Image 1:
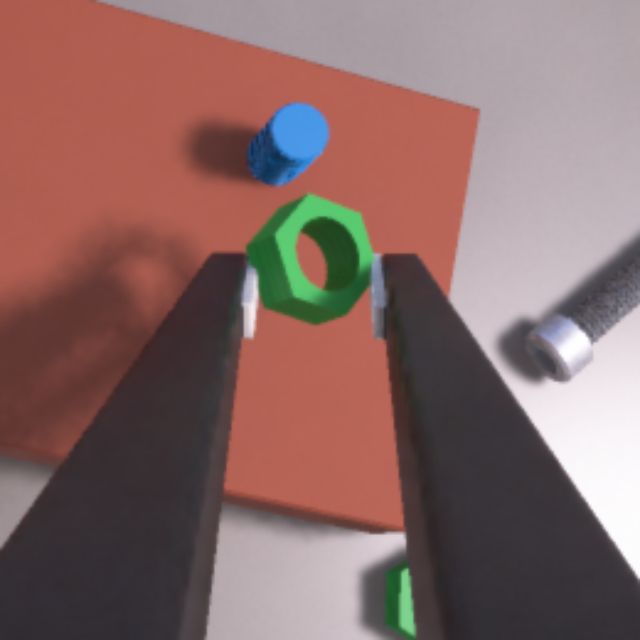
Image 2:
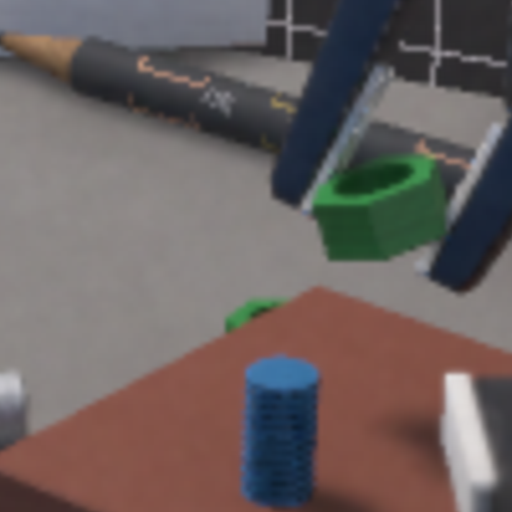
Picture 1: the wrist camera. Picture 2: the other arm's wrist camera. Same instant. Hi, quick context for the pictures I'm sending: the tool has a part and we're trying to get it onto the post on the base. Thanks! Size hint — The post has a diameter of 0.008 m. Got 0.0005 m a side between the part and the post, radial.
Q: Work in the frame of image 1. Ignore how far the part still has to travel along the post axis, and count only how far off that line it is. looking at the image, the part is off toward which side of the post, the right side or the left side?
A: the left side
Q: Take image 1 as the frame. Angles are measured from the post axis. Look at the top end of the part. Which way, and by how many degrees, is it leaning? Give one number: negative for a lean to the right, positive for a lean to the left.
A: -18.2°
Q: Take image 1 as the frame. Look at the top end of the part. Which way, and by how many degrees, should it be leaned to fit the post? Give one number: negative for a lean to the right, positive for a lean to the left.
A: +18.2°
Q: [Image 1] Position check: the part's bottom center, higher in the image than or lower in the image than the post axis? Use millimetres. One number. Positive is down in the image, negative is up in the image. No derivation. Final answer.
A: 19.5
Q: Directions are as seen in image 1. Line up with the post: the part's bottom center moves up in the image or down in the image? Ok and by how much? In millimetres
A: up, 19.5 mm
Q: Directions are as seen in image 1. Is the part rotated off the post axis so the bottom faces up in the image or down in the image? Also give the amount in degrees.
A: down, 3.4°
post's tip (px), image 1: [300, 130]
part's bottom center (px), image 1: [295, 266]
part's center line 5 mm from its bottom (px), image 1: [319, 257]
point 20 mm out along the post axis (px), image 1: [345, 83]
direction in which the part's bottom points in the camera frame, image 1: [-0.55, 0.23, 0.81]
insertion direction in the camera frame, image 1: [-0.26, 0.20, 0.95]
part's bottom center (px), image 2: [389, 238]
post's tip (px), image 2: [283, 372]
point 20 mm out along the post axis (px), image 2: [291, 194]
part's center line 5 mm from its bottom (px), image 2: [378, 195]
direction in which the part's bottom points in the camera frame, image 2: [0.28, 0.90, 0.34]
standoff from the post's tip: 8.5 mm
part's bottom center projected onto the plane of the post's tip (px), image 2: [385, 309]
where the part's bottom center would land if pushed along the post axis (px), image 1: [278, 279]
